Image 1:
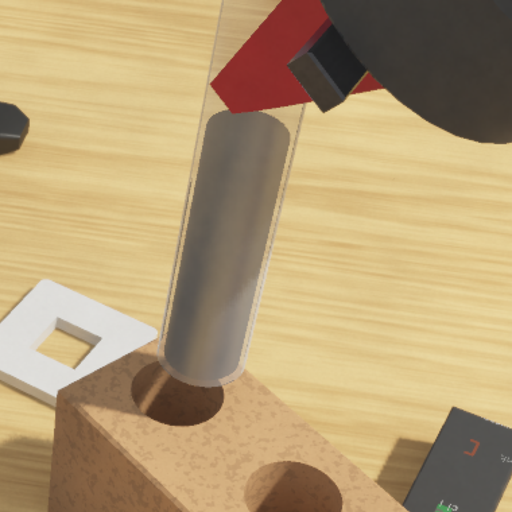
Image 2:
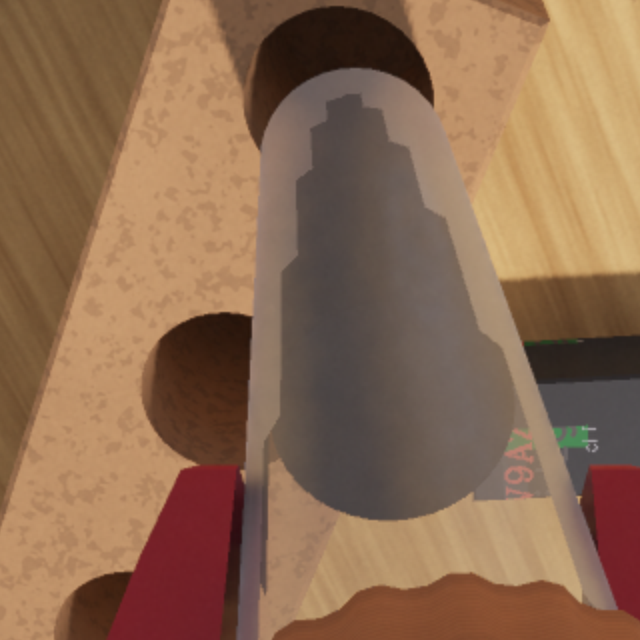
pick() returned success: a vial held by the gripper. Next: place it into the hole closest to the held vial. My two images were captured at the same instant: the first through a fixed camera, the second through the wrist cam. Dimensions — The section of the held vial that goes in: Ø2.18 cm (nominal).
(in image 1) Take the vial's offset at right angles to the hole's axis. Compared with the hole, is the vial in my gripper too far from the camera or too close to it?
It's too far from the camera.
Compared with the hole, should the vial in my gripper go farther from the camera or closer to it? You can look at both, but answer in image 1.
It should go closer to the camera.
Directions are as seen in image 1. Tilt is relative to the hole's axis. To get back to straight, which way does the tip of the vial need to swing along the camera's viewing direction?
Away from the camera
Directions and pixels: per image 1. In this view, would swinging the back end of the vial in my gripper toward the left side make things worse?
No
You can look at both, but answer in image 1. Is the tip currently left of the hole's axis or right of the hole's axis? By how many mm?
4.3 mm right
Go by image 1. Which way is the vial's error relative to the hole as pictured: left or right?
Right
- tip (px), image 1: (200, 360)
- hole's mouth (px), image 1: (177, 392)
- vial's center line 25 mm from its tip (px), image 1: (217, 280)
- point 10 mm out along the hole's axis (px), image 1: (181, 364)
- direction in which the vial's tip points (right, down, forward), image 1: [-0.07, 0.71, 0.70]
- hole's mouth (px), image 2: (338, 102)
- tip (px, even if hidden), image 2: (354, 159)
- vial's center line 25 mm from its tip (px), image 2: (365, 231)
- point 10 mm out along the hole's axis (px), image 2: (334, 124)
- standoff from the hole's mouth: 11.4 mm
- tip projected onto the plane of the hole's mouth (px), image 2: (358, 132)
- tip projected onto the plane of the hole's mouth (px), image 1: (195, 392)
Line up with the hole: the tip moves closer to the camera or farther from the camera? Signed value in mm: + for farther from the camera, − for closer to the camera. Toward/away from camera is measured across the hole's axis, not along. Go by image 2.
-3.2
